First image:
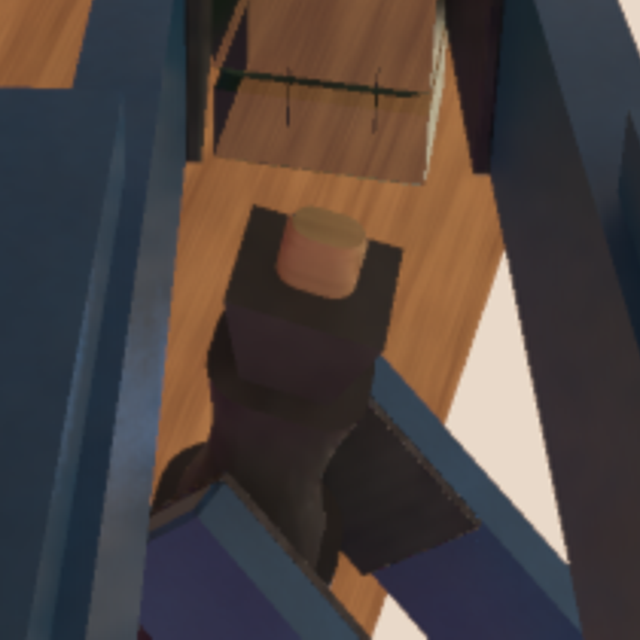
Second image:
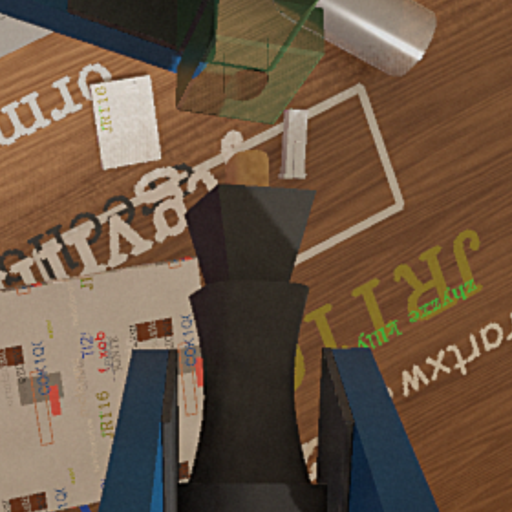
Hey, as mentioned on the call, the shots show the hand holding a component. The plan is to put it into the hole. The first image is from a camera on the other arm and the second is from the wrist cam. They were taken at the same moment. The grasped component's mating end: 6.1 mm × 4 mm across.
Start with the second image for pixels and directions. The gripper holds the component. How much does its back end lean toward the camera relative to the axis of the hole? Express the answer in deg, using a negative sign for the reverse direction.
-11.4
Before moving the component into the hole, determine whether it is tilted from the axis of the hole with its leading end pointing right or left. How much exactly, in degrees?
0.0°
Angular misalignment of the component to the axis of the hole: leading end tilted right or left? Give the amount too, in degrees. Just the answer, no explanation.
0.0°
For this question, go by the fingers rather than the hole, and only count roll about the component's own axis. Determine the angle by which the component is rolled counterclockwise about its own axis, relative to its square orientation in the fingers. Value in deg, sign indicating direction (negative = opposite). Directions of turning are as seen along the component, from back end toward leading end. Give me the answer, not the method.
-18.5
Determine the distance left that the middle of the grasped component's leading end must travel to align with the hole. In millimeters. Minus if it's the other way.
0.0
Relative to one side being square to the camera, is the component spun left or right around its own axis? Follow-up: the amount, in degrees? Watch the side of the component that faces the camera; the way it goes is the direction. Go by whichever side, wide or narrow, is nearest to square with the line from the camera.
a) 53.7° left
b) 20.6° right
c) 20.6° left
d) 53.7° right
b
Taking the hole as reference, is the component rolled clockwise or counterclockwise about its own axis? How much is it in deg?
0.0°
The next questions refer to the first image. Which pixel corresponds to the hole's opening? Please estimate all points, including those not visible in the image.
(331, 124)
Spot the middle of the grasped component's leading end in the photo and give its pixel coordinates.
(328, 227)
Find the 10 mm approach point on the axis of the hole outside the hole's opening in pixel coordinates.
(328, 235)
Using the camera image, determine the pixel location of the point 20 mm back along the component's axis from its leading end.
(280, 401)
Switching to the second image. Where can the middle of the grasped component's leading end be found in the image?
(246, 158)
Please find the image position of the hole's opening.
(246, 85)
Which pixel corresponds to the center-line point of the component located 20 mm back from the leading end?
(247, 337)
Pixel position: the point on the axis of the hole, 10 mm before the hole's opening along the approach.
(246, 164)
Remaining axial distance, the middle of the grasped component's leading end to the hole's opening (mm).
9.3 mm
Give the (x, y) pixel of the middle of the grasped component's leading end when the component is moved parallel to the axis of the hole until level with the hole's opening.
(246, 85)
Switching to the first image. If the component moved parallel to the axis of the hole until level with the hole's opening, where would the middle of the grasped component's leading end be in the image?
(331, 124)
